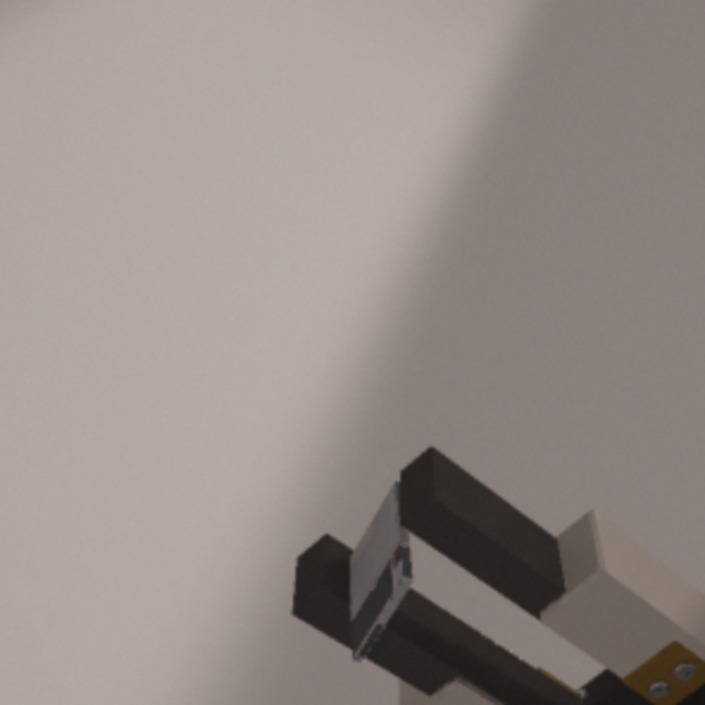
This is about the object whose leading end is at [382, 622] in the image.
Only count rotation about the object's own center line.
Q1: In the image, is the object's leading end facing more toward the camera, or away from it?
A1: Toward

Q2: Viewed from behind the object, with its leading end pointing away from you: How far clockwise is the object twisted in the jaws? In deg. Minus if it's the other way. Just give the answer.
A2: 18

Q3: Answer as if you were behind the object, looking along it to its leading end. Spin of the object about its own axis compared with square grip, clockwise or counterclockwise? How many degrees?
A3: 18 degrees clockwise

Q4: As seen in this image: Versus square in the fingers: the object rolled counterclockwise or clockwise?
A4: Counterclockwise
